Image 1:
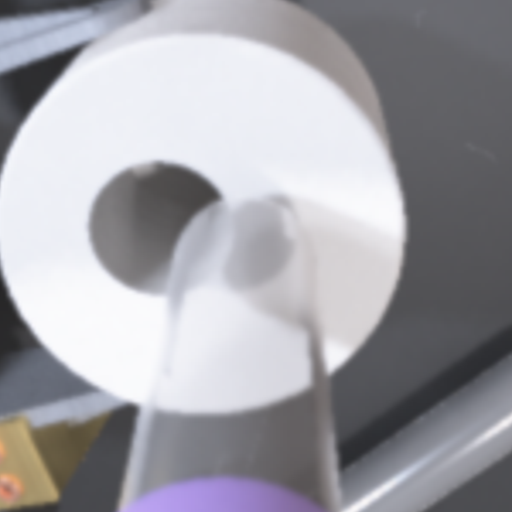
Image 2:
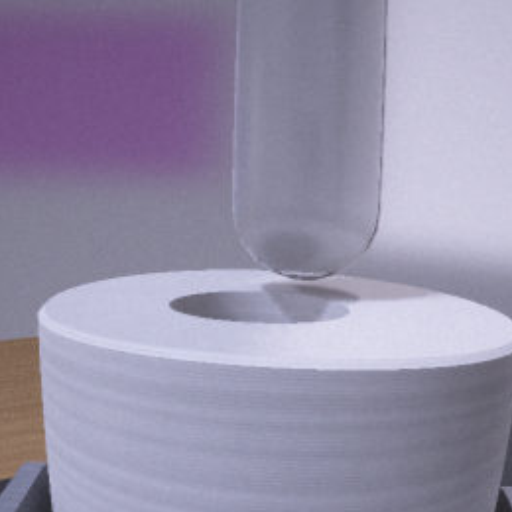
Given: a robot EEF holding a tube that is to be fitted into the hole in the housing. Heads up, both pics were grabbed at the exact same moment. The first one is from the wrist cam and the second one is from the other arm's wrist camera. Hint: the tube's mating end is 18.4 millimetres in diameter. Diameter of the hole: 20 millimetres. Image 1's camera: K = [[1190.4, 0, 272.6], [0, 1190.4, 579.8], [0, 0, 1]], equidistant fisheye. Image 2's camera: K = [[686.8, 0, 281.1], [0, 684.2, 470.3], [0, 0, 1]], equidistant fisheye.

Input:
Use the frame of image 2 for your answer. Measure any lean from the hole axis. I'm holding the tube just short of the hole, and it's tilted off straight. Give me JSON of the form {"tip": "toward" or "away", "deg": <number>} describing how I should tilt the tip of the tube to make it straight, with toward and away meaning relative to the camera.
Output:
{"tip": "away", "deg": 2}
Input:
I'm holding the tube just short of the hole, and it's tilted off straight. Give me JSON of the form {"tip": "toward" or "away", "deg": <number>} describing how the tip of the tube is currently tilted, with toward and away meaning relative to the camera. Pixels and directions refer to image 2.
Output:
{"tip": "toward", "deg": 2}
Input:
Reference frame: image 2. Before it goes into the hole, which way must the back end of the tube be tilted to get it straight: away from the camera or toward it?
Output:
The back end must be tilted 2° toward the camera.
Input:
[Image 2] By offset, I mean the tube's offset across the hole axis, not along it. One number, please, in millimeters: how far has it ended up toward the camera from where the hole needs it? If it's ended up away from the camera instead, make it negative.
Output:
-10.8 mm
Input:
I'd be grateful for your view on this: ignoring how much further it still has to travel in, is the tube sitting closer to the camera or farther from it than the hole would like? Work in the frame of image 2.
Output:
farther
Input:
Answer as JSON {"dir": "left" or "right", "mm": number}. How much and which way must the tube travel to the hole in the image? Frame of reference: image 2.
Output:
{"dir": "left", "mm": 5.1}
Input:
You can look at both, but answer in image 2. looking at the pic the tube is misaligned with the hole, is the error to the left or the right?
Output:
to the right
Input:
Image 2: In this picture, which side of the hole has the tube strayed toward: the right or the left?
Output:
It has strayed toward the right.
